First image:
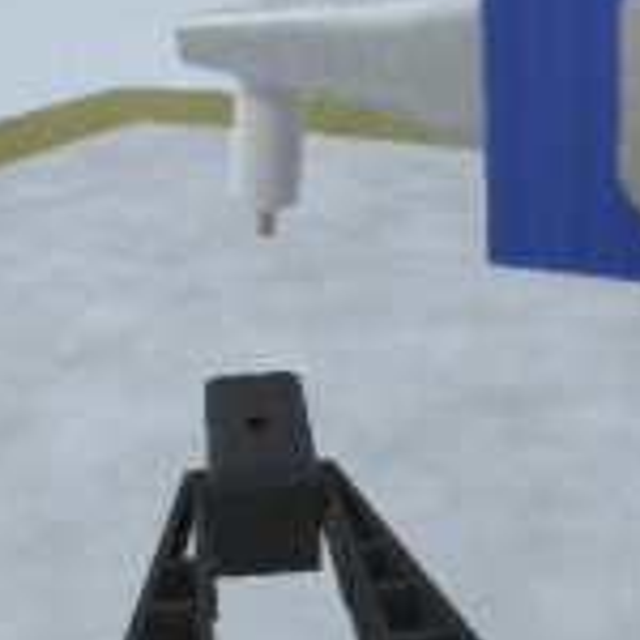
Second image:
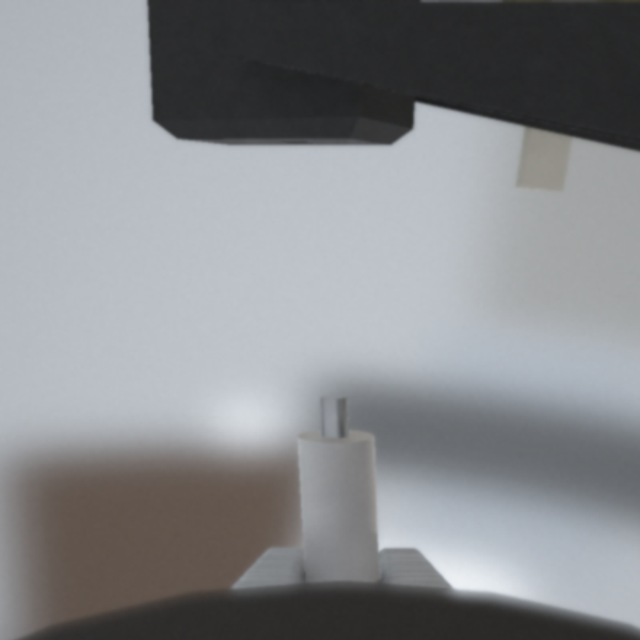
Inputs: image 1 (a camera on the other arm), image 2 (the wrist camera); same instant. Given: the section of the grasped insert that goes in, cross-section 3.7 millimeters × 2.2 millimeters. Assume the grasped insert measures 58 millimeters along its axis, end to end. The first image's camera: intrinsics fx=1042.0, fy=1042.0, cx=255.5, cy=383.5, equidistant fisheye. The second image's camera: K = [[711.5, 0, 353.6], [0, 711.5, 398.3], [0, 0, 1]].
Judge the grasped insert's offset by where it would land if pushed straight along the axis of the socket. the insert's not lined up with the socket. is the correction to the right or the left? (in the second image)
to the left
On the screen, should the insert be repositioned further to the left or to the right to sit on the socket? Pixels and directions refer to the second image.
It should be repositioned further to the left.
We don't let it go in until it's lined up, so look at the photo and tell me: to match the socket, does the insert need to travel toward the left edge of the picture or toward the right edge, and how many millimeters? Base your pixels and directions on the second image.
Toward the left edge, 5 mm
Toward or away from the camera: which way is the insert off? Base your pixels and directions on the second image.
Toward the camera
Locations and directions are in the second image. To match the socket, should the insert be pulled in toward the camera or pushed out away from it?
Pushed out
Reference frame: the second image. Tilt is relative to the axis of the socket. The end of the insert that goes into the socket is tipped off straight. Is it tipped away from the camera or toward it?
away
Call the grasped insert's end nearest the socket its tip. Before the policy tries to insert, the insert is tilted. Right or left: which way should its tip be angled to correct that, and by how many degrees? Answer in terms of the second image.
Right, 4 degrees
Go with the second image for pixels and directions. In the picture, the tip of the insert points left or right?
left
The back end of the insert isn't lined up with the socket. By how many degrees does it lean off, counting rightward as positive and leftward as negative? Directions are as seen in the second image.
+4°
